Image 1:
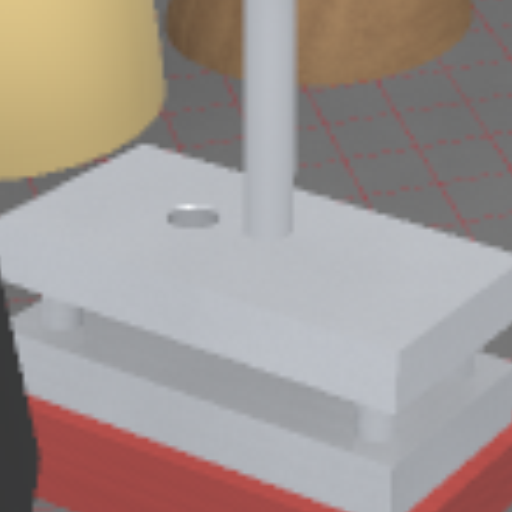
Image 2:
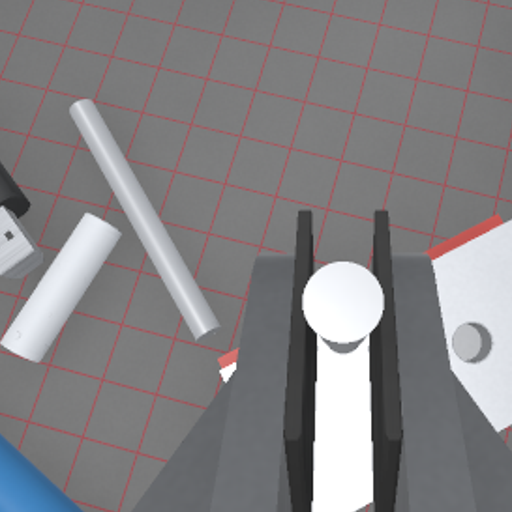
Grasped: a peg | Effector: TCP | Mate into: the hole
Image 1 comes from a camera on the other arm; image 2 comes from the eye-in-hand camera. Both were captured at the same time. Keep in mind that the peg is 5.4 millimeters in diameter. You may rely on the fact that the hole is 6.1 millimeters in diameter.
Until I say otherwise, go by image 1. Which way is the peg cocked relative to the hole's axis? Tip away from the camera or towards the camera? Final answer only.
away
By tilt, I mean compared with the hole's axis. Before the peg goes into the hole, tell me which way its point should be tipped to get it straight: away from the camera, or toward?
Toward
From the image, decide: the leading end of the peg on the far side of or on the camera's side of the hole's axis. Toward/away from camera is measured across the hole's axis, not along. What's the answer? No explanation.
camera's side
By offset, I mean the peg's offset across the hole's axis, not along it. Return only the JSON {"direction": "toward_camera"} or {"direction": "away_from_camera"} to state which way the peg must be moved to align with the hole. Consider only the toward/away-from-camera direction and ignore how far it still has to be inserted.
{"direction": "away_from_camera"}
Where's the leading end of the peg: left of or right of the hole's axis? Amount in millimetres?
8.5 mm right
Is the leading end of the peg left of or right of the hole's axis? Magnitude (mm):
8.5 mm right
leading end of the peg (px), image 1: (268, 229)
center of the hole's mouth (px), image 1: (193, 216)
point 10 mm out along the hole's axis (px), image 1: (194, 137)
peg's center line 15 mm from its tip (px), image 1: (269, 103)
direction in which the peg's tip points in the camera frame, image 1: [-0.04, 0.91, 0.40]
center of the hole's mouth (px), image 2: (472, 342)
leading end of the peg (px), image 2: (343, 335)
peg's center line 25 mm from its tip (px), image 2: (343, 326)
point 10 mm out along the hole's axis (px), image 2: (488, 343)
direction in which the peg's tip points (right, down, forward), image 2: [0.00, 0.20, 0.98]
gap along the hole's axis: 7.4 mm
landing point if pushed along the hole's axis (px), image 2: (341, 335)
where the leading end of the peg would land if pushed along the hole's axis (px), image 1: (267, 290)
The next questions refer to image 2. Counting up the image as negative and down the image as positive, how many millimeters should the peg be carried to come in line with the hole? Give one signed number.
+1.2 mm
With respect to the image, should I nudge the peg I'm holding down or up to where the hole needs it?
down
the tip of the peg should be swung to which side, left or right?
left
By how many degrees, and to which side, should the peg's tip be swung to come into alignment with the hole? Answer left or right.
2 degrees, left
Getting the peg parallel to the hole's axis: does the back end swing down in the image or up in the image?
down
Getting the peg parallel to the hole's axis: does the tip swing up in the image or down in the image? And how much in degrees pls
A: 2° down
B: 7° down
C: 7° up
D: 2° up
D
